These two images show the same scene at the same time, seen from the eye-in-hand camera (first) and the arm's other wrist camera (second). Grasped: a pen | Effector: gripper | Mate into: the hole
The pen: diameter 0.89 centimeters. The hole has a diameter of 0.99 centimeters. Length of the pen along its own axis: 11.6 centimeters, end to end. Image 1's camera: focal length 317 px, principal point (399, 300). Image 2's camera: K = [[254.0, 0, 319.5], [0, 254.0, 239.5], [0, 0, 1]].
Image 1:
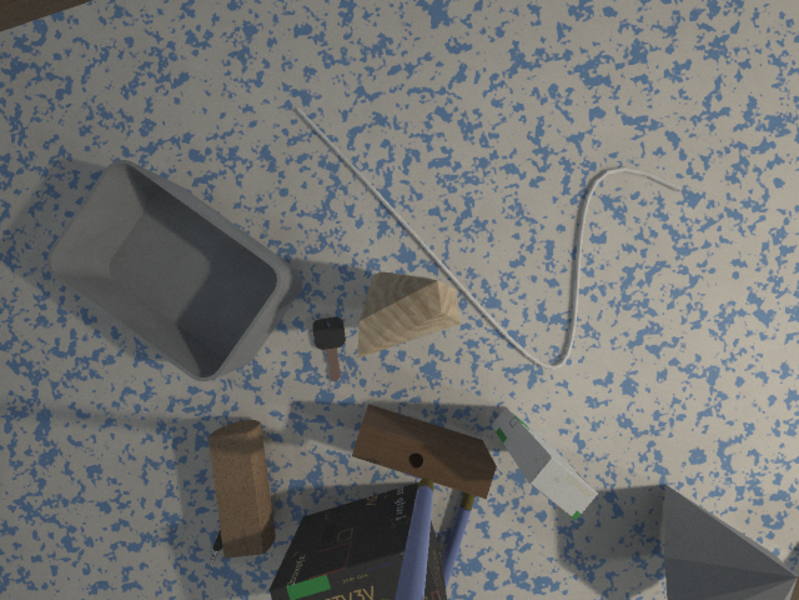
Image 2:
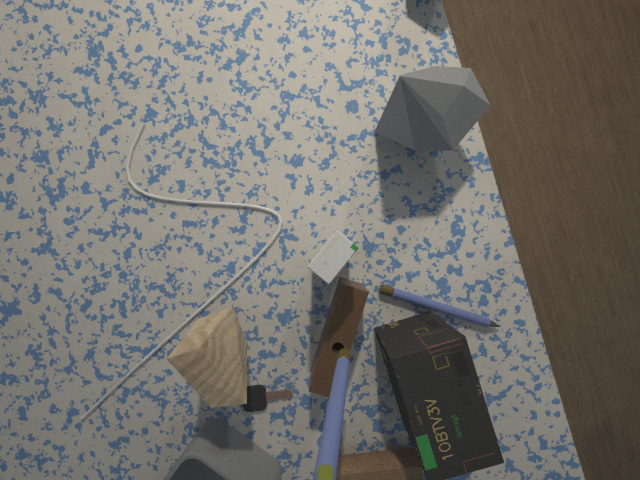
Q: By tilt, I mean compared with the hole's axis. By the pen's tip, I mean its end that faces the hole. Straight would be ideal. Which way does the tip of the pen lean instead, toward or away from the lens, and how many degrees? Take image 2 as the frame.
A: Toward the lens, 6°
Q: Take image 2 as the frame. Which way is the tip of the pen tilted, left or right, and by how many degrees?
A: Right, 10 degrees
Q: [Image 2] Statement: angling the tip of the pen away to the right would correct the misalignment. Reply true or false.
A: false
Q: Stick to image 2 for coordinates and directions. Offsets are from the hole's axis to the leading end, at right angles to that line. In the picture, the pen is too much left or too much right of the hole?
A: Too much right
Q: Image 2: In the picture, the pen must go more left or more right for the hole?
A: More left
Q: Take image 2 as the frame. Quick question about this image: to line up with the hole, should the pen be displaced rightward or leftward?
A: It should be displaced leftward.
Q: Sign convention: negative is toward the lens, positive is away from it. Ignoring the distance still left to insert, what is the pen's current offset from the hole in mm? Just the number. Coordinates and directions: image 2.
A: -5
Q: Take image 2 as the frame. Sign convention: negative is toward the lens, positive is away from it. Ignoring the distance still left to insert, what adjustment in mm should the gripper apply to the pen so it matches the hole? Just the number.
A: 5
